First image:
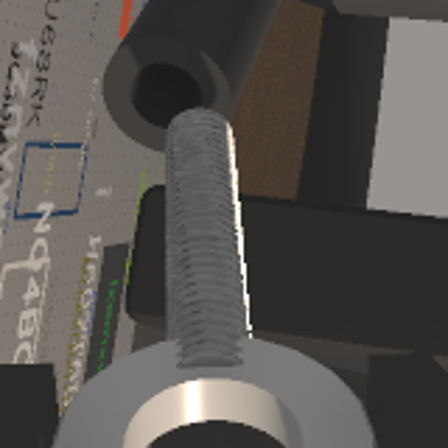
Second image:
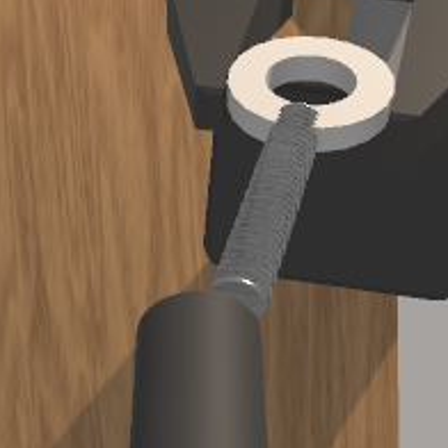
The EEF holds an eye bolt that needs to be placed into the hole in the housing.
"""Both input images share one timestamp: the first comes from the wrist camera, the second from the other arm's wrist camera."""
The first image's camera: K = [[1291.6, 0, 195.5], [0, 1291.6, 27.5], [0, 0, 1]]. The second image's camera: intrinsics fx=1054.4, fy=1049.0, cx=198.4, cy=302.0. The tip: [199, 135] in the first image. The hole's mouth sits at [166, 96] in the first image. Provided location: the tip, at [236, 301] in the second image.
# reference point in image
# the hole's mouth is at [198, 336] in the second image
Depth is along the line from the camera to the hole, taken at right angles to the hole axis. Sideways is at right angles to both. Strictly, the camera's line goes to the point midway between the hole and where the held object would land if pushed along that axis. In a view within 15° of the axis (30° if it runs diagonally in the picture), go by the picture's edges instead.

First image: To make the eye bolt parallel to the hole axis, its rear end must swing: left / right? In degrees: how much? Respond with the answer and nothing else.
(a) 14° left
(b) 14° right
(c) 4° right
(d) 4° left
a

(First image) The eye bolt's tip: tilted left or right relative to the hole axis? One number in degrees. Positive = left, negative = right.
14
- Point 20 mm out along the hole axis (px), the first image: [98, 224]
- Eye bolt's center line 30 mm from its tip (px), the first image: [210, 375]
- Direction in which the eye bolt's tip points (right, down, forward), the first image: [-0.02, -0.46, 0.89]
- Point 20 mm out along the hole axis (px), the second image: [198, 207]
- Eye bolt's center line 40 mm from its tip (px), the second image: [313, 82]
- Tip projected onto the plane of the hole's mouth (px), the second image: [237, 322]
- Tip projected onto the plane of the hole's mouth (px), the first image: [206, 119]

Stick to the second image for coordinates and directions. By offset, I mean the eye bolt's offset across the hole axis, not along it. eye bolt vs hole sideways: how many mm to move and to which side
3.7 mm, left
